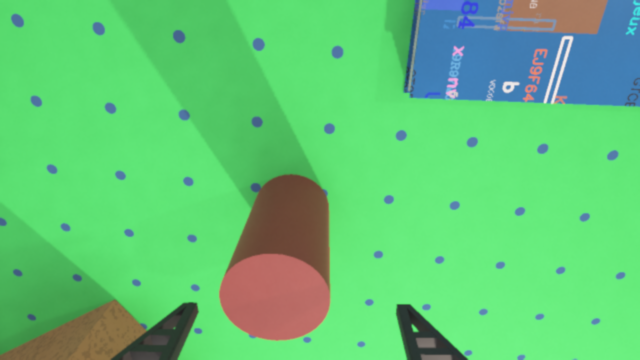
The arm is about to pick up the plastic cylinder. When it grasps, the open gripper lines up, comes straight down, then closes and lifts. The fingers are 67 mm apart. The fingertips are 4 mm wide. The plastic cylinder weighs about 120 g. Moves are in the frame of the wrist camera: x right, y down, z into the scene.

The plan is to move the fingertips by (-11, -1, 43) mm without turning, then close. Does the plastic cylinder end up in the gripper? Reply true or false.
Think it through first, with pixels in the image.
Open fingertips: (206, 270) and (351, 271)
Their height above the table: 59 mm
Way in: clear.
The fingers overlap it by 20 mm from their tips.
Width at the pads: 45 mm
Once gripped, the pads press on it head-on.
Weight: about 120 g
Center of mass: (285, 244), 1 mm horizontally from the middle of where it's gripped
The pads can hold that.
Answer: true

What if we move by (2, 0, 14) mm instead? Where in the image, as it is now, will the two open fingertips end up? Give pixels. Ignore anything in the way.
(215, 293) and (393, 294)
